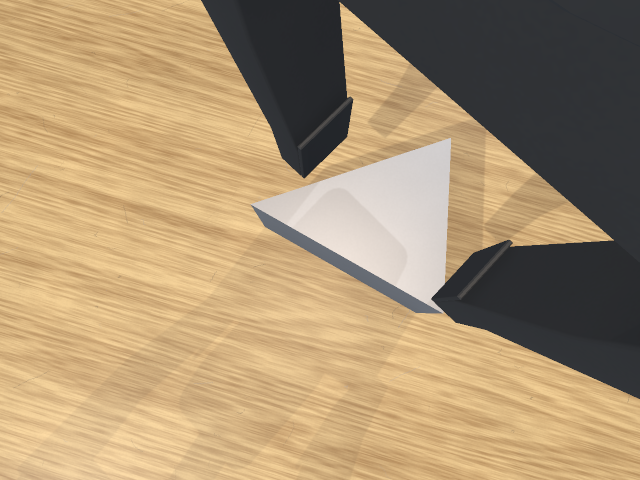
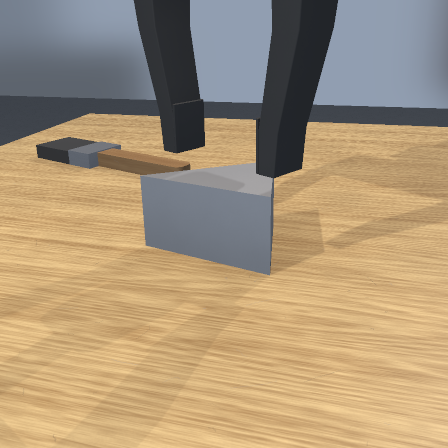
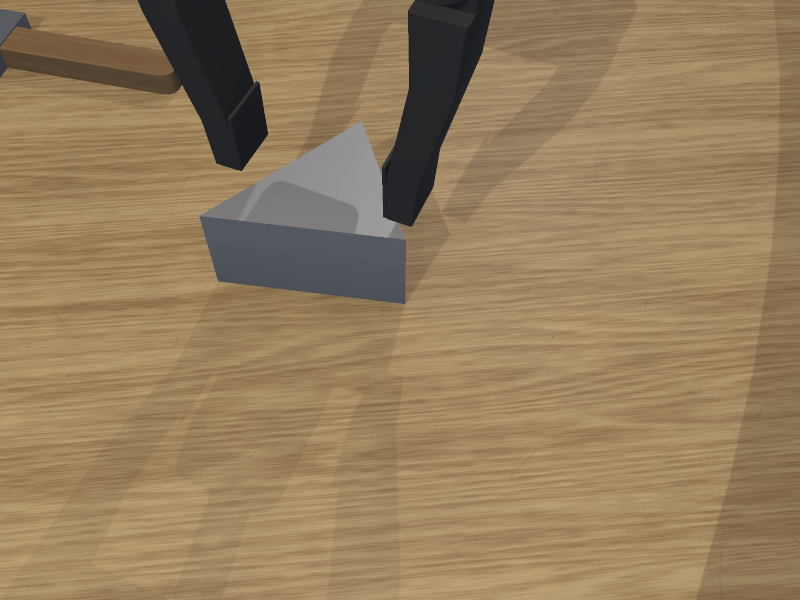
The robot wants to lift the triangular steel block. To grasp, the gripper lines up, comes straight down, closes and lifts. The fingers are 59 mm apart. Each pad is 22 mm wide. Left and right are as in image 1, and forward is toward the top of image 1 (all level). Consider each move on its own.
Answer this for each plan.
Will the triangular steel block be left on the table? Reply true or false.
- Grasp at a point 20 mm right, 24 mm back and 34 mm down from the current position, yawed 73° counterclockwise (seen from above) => true
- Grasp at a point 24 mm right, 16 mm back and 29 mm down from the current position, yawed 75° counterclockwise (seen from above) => true
